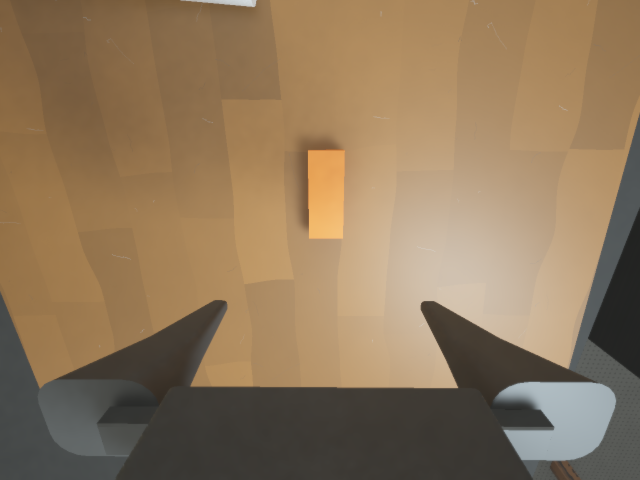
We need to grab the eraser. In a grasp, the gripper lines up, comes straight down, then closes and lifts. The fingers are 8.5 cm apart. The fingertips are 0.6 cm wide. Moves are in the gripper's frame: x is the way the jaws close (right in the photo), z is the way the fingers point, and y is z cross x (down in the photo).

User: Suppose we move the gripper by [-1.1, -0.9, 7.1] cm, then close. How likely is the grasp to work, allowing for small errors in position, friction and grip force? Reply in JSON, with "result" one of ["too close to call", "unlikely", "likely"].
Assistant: {"result": "too close to call"}

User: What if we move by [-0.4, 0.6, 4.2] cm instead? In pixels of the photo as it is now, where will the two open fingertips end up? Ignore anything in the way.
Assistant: [242, 276] and [391, 277]

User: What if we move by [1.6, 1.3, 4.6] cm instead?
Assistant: [279, 284] and [423, 284]
